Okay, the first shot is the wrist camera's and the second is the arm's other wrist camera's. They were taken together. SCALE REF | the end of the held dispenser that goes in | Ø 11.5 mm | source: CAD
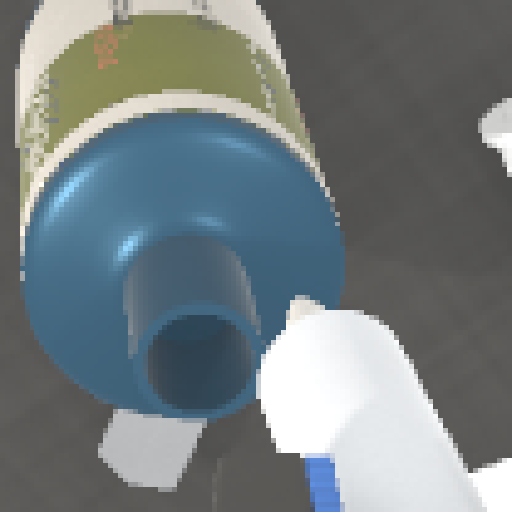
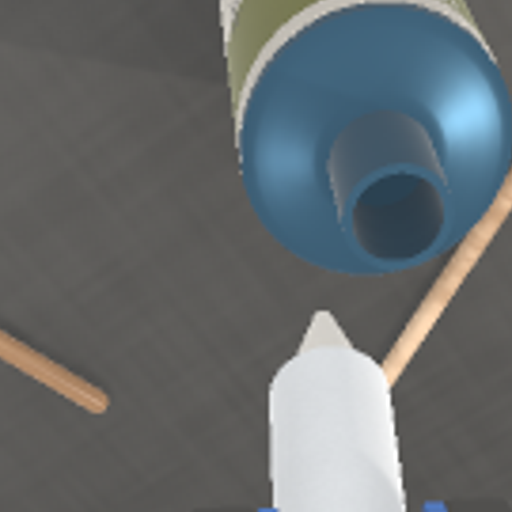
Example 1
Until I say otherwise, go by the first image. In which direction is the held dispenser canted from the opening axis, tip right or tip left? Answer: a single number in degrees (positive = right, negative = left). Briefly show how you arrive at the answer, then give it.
Tip at x=300, y=307
30 mm back along its center line: x=354, y=430
If it were straight, that would be at x=340, y=447
The difference has a component of 17.5 px right
At about 10.67 px/mm, that's 17.5 / 10.67 = 1.6 mm
Its rear end leans asin(1.6 / 30) = 3° that way, so its tip points left
=> -3
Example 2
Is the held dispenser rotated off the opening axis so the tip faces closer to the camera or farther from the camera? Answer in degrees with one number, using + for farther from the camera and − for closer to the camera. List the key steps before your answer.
Tip at x=300, y=307
30 mm back along its center line: x=354, y=430
If it were straight, that would be at x=340, y=447
The difference has a component of 13.1 px closer to the camera
At about 9.16 px/mm, that's 13.1 / 9.16 = 1.4 mm
Its rear end leans asin(1.4 / 30) = 3° that way, so its tip points farther from the camera
=> 3
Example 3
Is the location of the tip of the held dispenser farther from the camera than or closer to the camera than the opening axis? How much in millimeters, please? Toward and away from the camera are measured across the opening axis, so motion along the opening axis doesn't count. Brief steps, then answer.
The first image: tip at x=300, y=307, opening at x=199, y=363
The second image: tip at x=322, y=318, opening at x=398, y=217
Let g be the gap along the axis, d the offset away from the first image's camera, and s the offset to the right in the first image
s ≈ 12.2 mm
In the first image it looks -4.0 mm out along the axis: 0.47 g + 0.88 d - 0.05 s = -4.0
In the second image it looks 9.0 mm out along the axis: 0.44 g - 0.89 d - 0.14 s = 9.0
Solving: g = 8.0 mm, d = -8.1 mm
=> closer, 8.1 mm
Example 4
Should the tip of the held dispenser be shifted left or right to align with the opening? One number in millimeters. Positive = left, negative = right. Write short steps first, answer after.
Tip at x=300, y=307, opening at x=199, y=363
Gap along the axis ≈ 8.1 mm
Pushed straight in, it lands at x=291, y=275
Its miss has a component of 109.2 px right
Scale that way ≈ 8.96 px/mm
Offset = 109.2 / 8.96 = 12.2 mm
=> 12.2
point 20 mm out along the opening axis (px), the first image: x=215, y=452
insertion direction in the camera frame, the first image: [-0.10, -0.57, 0.82]
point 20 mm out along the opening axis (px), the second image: x=419, y=287
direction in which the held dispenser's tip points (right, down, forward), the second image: [0.01, -0.68, 0.73]
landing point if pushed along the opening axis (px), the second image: x=317, y=289
